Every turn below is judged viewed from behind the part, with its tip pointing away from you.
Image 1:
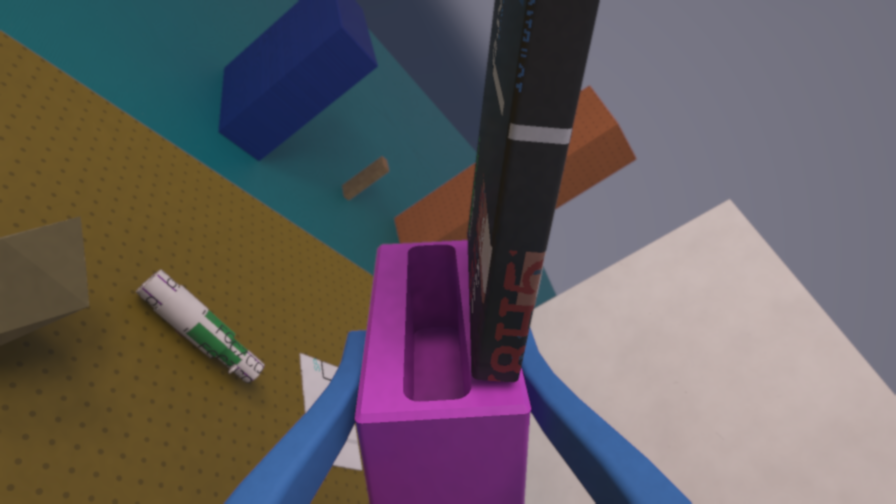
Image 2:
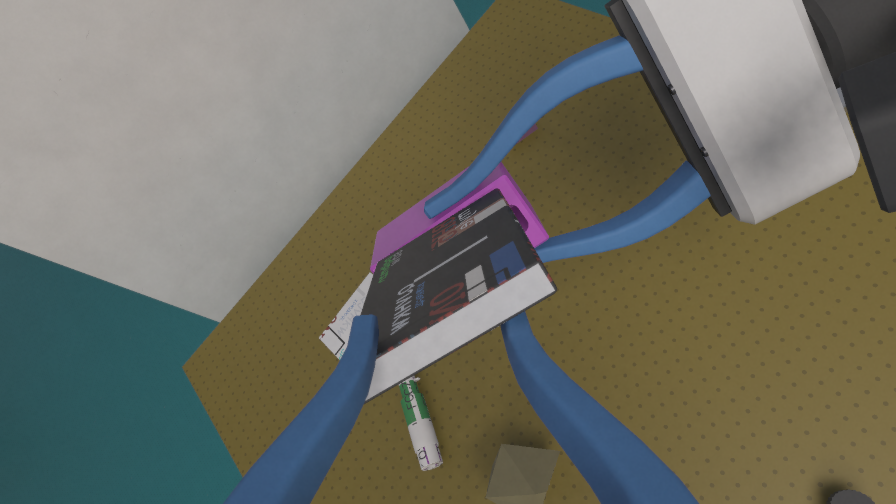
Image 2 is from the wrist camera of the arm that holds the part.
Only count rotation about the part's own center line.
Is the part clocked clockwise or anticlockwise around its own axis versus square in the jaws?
Anticlockwise
